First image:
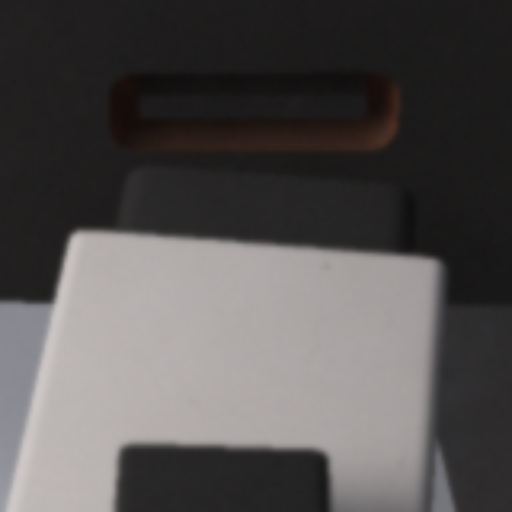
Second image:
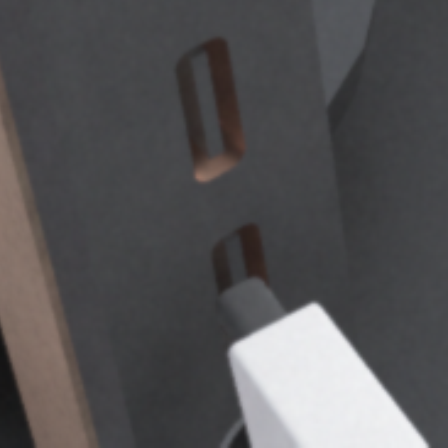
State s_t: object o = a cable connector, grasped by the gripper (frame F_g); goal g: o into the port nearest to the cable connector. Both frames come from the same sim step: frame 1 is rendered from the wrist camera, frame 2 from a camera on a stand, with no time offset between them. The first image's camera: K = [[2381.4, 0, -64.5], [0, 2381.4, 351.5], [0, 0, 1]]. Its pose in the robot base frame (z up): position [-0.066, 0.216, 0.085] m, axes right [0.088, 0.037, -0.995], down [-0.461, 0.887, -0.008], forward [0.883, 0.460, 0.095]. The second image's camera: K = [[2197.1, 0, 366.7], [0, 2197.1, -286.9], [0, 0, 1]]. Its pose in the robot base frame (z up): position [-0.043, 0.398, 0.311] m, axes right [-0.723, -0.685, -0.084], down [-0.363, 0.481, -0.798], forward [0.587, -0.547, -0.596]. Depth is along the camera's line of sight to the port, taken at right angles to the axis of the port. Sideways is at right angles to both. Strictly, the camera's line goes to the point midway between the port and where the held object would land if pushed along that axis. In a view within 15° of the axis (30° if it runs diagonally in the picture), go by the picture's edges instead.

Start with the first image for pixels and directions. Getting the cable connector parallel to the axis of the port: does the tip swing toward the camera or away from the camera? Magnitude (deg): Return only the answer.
Away, 4°
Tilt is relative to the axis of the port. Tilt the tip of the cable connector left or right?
Left
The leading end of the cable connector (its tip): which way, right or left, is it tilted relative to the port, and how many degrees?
Right, 7°
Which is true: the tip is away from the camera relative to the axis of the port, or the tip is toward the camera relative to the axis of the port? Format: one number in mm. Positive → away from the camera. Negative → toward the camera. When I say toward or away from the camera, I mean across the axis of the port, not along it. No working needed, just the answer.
4
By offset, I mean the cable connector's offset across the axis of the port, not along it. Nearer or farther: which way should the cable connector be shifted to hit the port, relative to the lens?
Nearer
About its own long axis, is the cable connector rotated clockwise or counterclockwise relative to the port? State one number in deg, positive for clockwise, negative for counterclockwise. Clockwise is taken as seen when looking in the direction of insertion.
0
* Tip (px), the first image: [269, 207]
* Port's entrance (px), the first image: [252, 112]
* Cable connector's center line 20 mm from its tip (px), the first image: [242, 387]
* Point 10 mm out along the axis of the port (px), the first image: [255, 186]
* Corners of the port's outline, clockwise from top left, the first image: [107, 73], [400, 72], [394, 150], [108, 151]
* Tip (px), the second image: [251, 346]
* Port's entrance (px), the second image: [243, 287]
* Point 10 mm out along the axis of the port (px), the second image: [284, 337]
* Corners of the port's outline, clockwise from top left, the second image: [208, 245], [257, 217], [276, 327], [230, 355]
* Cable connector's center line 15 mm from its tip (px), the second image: [304, 419]
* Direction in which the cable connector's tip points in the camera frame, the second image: [-0.48, -0.39, 0.79]
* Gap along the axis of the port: 8 mm
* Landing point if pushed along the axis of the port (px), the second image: [220, 308]
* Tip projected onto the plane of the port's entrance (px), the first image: [266, 151]
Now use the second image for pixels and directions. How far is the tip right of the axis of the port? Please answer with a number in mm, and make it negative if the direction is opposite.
-4
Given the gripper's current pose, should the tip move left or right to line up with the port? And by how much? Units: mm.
Right, 4 mm
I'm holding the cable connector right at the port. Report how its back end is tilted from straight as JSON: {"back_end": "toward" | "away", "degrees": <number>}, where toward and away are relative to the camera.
{"back_end": "toward", "degrees": 8}
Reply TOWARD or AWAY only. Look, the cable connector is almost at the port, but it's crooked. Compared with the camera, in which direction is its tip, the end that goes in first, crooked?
AWAY
